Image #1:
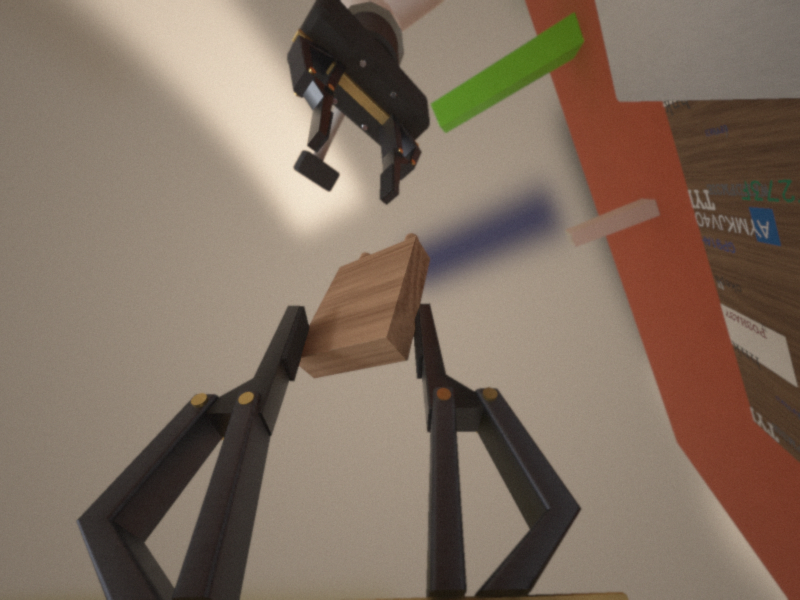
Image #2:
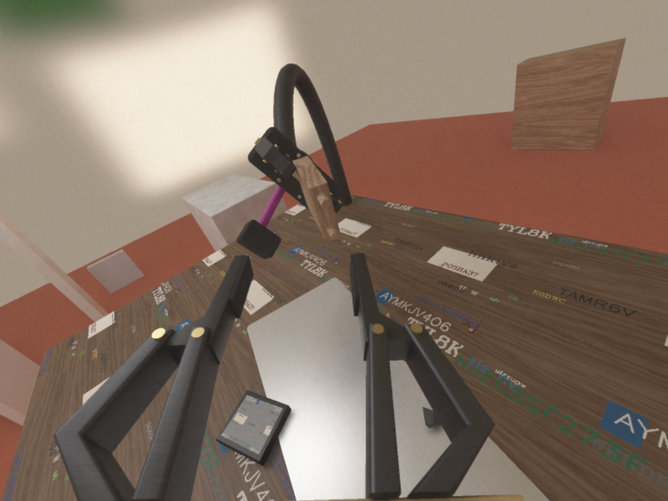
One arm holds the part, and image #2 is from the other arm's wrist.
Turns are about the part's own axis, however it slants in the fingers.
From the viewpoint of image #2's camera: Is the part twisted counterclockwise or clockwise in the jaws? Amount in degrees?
Clockwise, 31°

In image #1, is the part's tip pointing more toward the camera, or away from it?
Away
